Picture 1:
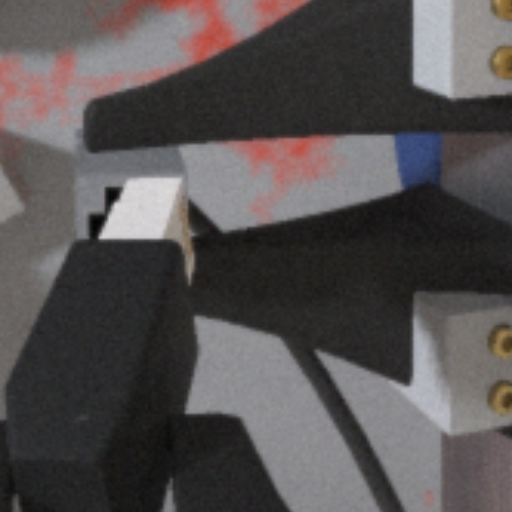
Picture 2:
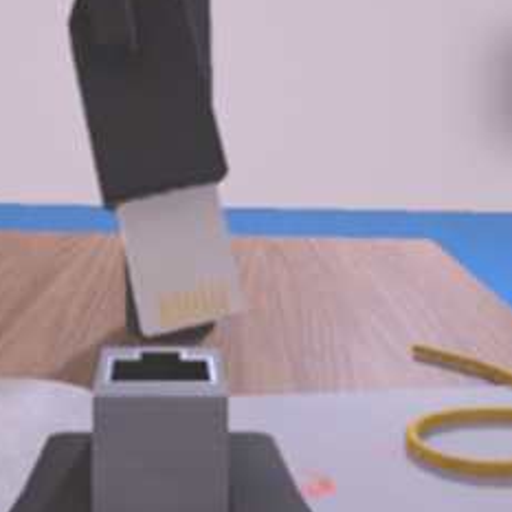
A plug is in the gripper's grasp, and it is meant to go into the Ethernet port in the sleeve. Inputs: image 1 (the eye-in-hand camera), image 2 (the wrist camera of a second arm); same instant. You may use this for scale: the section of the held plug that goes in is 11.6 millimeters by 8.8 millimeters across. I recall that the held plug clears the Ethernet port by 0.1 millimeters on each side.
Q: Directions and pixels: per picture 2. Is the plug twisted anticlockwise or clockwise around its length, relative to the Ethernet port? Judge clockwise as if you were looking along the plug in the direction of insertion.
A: anticlockwise

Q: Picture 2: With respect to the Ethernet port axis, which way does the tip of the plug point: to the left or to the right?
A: right

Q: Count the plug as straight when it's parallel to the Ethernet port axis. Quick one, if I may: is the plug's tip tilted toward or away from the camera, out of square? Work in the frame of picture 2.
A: Toward

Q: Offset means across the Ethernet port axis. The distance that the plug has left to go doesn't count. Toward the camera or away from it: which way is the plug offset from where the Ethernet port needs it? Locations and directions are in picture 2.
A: Toward

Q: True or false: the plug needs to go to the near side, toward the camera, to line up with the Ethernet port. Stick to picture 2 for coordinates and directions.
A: False

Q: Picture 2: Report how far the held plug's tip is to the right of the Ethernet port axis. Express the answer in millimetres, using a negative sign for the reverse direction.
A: 4

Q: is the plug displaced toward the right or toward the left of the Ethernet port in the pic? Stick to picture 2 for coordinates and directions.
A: toward the right
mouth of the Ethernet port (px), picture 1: x=132, y=231
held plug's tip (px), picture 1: x=162, y=219
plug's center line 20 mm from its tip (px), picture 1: x=125, y=326
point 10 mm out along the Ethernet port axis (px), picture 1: x=136, y=262
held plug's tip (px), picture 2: x=193, y=323
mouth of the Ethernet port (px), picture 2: x=160, y=369
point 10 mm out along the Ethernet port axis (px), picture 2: x=160, y=286
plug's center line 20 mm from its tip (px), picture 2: x=155, y=154
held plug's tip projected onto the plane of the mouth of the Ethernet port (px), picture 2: x=193, y=381
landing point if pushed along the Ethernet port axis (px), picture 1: x=157, y=201

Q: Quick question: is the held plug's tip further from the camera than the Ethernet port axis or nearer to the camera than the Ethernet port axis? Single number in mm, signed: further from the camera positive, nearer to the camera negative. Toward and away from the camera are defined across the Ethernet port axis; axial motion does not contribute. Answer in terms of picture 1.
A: -3

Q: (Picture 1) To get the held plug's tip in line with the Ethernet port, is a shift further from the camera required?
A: yes
